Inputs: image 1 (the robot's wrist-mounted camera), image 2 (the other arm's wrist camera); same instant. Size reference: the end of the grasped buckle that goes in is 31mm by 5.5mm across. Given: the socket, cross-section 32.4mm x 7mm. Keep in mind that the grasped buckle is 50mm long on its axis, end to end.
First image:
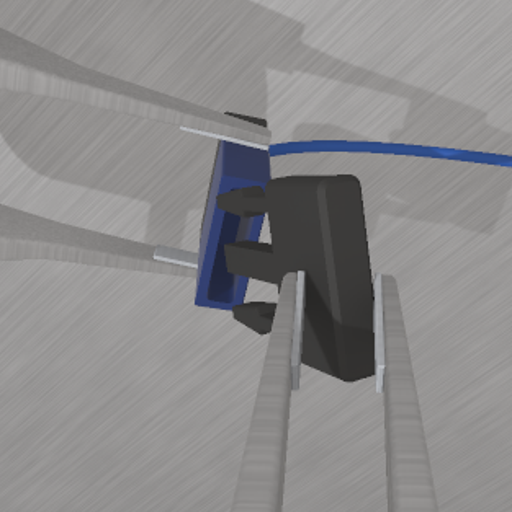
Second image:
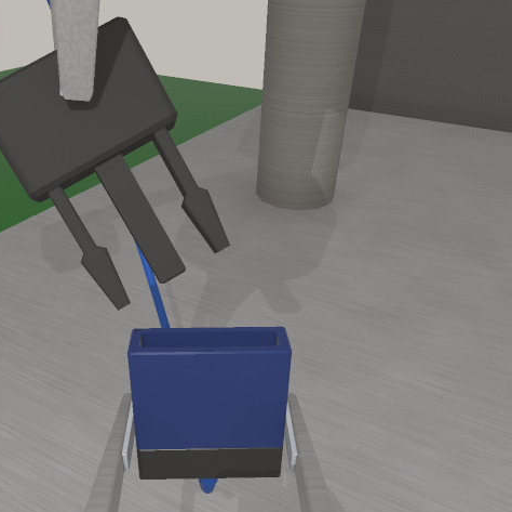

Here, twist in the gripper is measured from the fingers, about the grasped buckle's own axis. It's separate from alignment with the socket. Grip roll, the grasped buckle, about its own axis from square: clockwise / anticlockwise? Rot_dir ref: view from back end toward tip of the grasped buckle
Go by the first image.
anticlockwise

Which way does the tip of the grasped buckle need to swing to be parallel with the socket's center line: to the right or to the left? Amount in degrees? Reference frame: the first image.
23° right

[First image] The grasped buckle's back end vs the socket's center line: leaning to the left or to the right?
right

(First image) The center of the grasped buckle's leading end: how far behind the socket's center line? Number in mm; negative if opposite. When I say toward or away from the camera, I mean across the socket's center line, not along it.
-7.7

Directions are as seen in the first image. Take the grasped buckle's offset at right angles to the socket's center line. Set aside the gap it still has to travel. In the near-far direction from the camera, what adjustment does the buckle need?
Move it farther from the camera.

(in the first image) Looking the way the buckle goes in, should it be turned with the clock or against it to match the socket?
With it

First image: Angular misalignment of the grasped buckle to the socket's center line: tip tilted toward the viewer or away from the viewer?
away

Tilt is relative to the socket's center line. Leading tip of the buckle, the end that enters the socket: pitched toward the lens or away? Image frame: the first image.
Away

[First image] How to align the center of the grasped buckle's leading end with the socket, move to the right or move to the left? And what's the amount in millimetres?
1.1 mm left

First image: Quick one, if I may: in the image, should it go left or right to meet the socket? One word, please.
left
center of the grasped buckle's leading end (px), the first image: (236, 255)
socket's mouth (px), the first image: (231, 248)
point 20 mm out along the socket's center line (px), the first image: (231, 295)
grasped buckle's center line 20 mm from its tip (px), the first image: (276, 264)
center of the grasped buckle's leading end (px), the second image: (173, 277)
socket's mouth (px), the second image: (209, 339)
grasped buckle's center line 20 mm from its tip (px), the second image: (125, 194)
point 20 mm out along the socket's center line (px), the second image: (209, 258)
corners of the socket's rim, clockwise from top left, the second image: (141, 332), (276, 330), (280, 345), (138, 347)
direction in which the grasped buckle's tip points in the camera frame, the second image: [0.49, 0.85, 0.18]
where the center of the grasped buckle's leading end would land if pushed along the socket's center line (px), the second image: (176, 340)
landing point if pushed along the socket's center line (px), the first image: (236, 220)
